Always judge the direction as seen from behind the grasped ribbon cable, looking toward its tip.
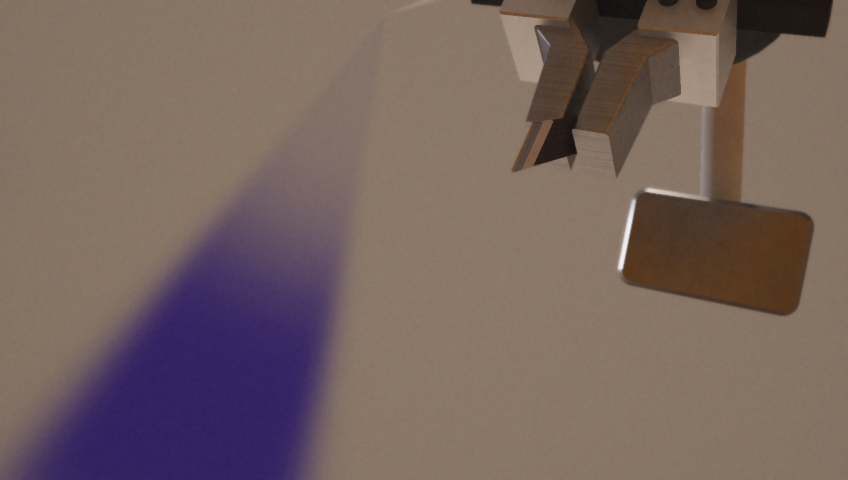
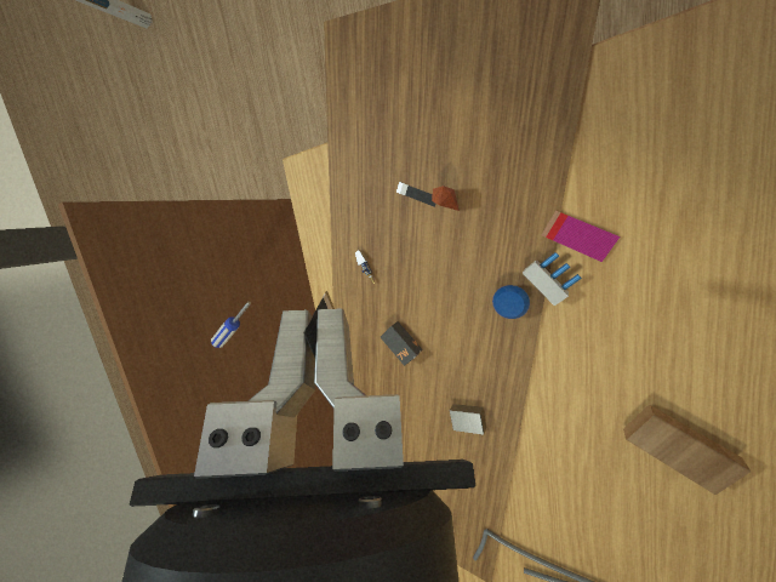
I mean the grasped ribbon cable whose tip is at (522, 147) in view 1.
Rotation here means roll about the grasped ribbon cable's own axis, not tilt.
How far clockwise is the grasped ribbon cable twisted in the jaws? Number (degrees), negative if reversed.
-17.1

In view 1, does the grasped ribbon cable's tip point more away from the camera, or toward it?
Toward

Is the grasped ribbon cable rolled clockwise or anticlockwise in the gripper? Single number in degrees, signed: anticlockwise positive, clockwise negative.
17.1
